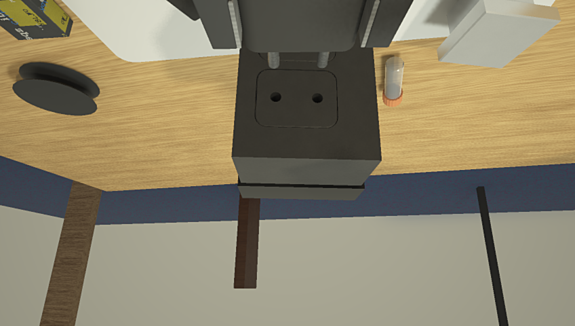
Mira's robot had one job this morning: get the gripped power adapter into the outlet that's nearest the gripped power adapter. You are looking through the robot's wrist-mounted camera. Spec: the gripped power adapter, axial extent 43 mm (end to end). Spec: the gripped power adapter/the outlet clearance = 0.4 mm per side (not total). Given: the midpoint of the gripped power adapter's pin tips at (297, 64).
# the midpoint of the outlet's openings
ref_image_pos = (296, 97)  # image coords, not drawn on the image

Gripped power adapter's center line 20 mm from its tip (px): (299, 29)
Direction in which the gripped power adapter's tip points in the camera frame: [0.00, 0.34, 0.94]
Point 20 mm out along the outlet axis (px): (298, 72)
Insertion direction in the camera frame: [-0.02, 0.33, 0.94]
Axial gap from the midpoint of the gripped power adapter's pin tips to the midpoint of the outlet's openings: 22.1 mm
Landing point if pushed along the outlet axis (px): (295, 93)
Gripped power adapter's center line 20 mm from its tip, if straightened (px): (300, 29)

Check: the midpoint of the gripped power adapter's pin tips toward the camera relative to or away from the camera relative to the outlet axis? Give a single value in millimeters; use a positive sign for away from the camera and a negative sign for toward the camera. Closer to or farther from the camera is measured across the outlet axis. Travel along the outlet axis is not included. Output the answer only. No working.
2.2

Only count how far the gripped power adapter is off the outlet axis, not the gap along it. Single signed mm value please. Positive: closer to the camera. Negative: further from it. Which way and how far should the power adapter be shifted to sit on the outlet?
2.2

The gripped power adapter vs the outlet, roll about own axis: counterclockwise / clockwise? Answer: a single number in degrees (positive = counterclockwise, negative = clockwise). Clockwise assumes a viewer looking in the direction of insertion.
2

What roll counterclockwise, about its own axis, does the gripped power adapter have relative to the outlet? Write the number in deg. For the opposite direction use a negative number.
2

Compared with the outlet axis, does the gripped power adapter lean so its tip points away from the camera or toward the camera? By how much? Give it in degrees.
0°
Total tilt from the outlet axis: 1°
